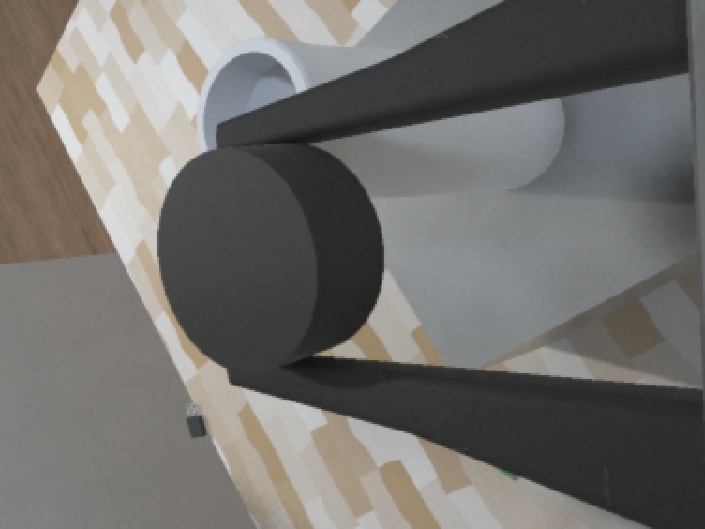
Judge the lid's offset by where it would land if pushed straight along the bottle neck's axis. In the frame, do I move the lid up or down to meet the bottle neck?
up
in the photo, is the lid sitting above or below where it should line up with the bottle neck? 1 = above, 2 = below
2
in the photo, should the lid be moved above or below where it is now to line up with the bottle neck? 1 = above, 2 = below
1
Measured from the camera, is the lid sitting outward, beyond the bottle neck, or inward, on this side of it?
Inward
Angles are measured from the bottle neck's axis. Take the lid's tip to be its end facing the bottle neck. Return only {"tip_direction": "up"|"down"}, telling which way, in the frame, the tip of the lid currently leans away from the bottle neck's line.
{"tip_direction": "up"}
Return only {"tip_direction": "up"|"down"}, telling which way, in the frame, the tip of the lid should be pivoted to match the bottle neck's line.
{"tip_direction": "down"}
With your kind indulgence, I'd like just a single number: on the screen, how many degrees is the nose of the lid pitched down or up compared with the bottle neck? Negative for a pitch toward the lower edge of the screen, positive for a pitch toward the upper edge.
+3°
